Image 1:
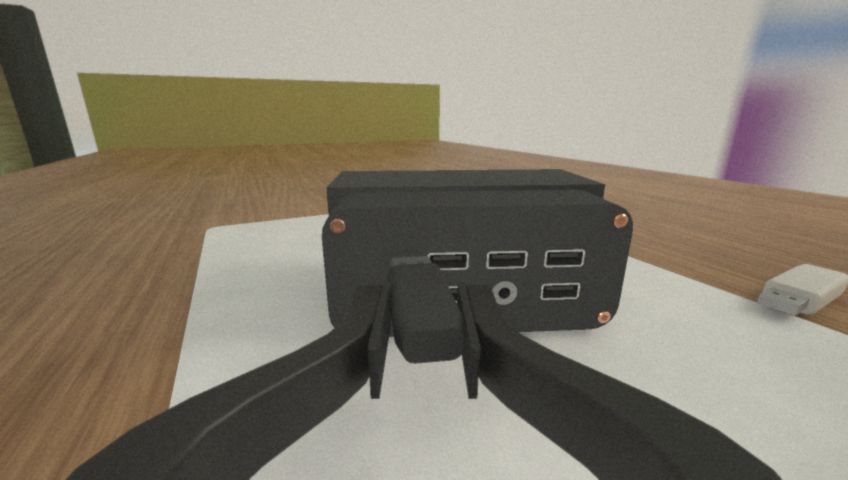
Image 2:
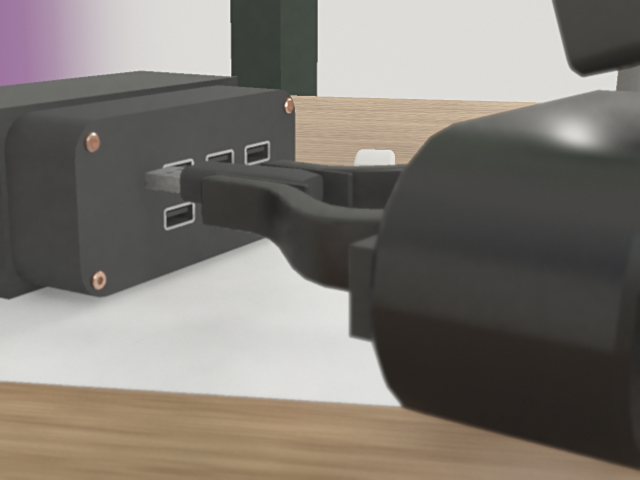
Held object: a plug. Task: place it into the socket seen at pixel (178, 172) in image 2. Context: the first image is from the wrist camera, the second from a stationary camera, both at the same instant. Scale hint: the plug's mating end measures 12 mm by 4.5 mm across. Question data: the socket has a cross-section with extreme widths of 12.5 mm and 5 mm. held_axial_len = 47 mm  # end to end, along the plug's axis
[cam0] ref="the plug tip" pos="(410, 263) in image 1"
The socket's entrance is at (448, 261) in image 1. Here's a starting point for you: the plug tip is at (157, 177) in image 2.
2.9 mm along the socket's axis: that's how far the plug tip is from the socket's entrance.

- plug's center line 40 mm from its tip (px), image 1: (428, 328)
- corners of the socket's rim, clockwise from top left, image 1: (429, 254), (467, 253), (466, 267), (429, 268)
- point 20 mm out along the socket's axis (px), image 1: (457, 287)
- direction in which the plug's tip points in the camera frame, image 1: [-0.14, -0.31, 0.94]
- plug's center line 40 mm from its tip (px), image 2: (288, 190)
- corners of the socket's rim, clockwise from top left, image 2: (164, 167), (191, 160), (192, 177), (164, 184)
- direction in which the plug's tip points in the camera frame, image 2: [-0.89, -0.10, 0.44]
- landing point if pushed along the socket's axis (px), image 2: (149, 176)
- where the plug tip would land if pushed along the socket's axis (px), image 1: (409, 259)
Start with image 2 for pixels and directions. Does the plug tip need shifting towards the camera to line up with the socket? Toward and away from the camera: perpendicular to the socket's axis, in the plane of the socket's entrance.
no
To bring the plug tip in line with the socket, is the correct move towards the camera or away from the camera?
away
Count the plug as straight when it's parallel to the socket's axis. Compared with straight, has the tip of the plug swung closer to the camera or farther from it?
closer
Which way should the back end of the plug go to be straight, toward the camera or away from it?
Toward the camera, by 4°.
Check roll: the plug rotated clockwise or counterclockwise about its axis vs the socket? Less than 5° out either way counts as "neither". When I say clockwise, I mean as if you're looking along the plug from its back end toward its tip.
neither
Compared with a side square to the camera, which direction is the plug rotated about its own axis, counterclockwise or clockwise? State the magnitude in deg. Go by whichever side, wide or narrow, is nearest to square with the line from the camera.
counterclockwise, 13°
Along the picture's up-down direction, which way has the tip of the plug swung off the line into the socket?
Downward
